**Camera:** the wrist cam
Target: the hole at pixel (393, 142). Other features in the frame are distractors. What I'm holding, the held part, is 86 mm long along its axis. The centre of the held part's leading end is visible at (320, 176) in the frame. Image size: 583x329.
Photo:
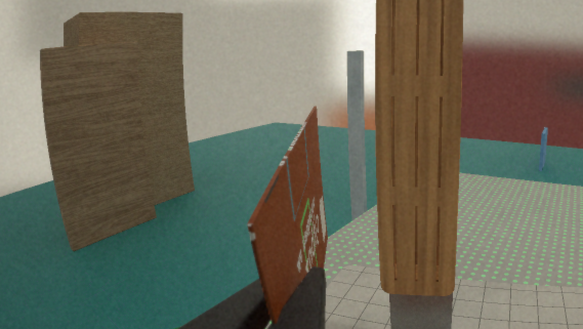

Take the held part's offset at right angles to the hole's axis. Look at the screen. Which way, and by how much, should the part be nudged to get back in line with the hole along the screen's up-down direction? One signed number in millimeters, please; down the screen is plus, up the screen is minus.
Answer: +5.3 mm

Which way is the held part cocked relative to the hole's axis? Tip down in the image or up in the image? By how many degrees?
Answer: 5.5 deg up

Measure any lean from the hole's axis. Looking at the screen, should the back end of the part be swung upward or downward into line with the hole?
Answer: upward

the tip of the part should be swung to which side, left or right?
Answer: right

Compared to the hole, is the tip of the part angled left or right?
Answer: Left.

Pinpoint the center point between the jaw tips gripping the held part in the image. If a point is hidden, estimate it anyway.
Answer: (304, 272)

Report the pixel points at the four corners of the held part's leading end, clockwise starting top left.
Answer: (314, 109), (316, 109), (327, 234), (325, 234)

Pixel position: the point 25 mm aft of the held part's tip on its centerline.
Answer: (312, 205)

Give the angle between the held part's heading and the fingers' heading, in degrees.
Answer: 13.7

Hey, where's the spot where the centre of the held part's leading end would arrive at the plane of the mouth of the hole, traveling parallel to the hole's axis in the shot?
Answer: (366, 133)
